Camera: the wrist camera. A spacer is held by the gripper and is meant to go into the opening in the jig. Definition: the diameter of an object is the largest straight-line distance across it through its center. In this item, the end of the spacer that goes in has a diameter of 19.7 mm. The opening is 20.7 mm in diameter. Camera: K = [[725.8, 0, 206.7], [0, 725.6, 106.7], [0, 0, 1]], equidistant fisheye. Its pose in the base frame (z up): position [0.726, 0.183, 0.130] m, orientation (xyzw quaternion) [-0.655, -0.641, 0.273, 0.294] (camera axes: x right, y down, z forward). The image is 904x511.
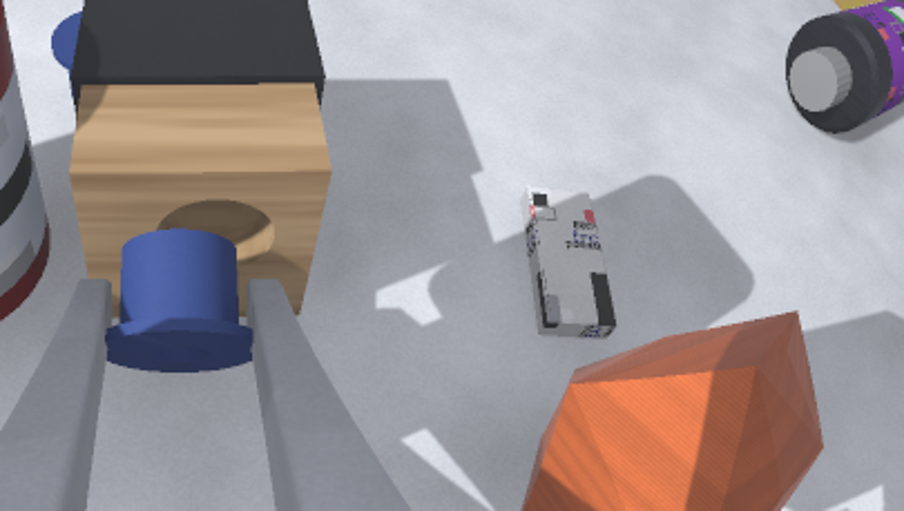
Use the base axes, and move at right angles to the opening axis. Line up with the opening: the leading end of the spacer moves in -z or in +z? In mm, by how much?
+z, 1.1 mm

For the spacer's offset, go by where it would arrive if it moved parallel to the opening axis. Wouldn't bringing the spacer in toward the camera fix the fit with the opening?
Yes

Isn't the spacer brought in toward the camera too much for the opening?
No

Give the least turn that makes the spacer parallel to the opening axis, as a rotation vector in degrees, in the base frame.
[0, -13, 0]

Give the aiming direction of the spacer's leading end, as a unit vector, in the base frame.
[-0.98, 0.01, 0.22]

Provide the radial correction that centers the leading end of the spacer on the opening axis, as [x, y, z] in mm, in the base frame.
[0.0, 6.2, 1.1]

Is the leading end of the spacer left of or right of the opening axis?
left

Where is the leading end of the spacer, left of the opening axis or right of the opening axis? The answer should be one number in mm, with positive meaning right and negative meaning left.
-6.2

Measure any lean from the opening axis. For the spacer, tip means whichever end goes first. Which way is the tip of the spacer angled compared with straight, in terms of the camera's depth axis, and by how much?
Toward the camera, 13°

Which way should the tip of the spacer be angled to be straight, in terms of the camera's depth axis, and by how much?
Away from the camera, 13°
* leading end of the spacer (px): (179, 252)
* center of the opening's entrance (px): (215, 237)
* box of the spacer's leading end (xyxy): [121, 229, 236, 273]
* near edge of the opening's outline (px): (215, 199)
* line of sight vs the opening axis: 53°
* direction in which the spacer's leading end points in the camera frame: [-0.02, -0.82, 0.57]
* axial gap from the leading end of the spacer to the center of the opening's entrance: 2.3 mm
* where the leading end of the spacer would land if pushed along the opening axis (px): (179, 242)
